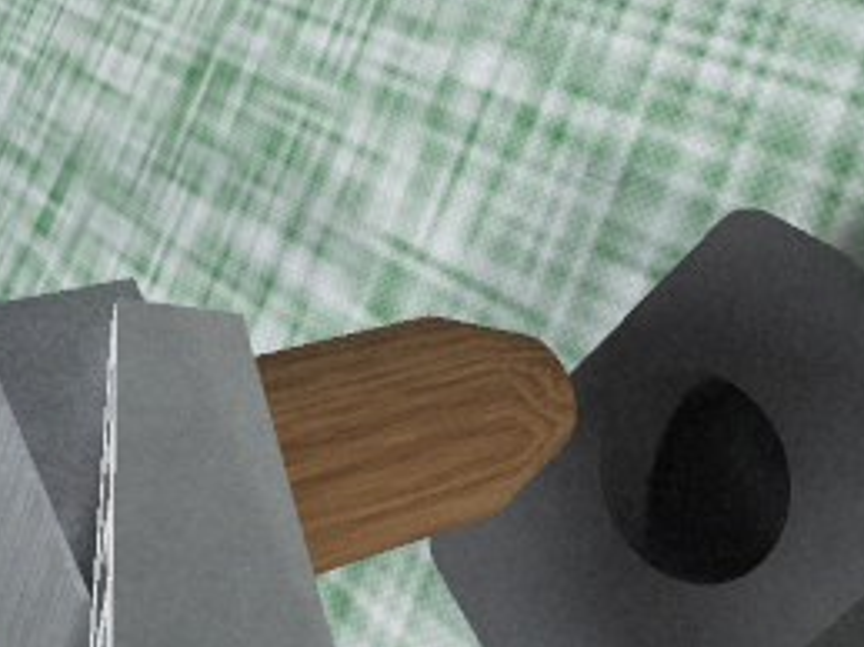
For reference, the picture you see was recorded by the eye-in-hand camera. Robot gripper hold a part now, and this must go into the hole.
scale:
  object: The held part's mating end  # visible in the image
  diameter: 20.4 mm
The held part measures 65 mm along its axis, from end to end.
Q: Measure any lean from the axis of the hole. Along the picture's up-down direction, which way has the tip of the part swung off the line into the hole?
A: Upward

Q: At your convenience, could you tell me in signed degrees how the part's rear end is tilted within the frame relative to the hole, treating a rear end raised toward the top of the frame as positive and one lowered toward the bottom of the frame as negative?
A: -23°

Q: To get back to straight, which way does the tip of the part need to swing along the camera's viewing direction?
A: Away from the camera

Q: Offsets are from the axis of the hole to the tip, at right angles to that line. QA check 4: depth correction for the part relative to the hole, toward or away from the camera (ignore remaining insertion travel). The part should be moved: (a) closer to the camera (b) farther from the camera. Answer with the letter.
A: a

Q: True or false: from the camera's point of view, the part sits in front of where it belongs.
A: False

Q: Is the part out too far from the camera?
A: Yes

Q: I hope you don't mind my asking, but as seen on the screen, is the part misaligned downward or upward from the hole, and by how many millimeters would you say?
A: Upward, 4 mm

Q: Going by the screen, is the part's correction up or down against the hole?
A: The correction is down on the screen.
